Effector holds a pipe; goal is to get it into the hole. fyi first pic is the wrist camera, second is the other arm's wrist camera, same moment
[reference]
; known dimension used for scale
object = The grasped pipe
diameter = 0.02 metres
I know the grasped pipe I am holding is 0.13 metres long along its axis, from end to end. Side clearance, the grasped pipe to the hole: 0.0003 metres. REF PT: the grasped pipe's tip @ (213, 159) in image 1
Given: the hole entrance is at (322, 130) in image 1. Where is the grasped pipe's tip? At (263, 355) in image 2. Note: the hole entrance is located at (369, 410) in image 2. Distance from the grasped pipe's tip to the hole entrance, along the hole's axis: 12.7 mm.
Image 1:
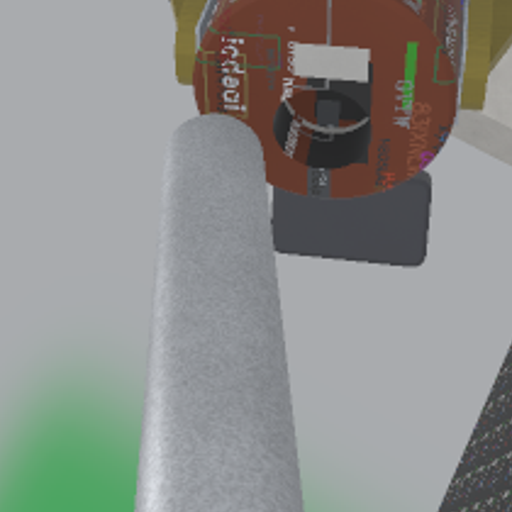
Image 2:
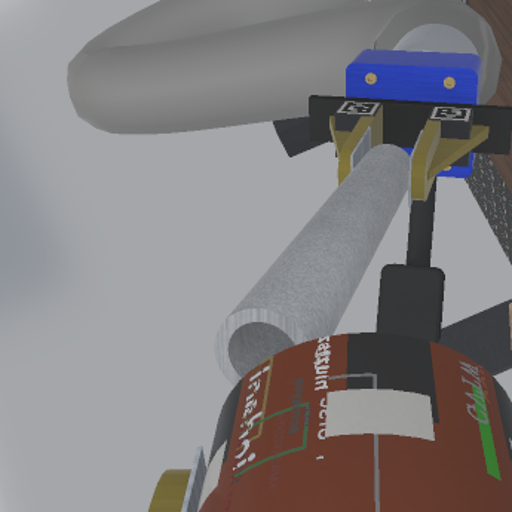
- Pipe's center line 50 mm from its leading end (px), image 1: (215, 291)
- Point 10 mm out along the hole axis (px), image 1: (315, 159)
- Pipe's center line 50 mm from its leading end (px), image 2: (331, 253)
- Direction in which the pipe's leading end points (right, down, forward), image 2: [-0.21, 0.27, -0.94]
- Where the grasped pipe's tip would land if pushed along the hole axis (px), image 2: (253, 409)
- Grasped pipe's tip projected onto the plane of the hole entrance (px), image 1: (226, 122)
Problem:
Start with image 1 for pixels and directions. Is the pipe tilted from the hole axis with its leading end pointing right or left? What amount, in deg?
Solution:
Left, 9 deg
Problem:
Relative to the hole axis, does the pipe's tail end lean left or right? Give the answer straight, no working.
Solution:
Right
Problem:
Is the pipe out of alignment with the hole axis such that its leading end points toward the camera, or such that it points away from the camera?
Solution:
Away
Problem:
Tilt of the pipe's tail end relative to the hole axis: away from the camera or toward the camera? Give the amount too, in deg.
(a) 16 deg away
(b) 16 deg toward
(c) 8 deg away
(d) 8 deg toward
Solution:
b
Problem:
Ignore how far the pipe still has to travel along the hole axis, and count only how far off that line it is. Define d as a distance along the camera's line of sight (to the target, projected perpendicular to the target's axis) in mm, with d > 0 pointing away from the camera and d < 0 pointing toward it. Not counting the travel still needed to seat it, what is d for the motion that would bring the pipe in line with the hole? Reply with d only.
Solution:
-4.9
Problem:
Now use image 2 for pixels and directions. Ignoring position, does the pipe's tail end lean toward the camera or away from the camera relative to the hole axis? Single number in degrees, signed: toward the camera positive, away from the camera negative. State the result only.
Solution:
-12
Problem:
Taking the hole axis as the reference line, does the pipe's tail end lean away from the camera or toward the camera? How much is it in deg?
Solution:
Away, 12 deg
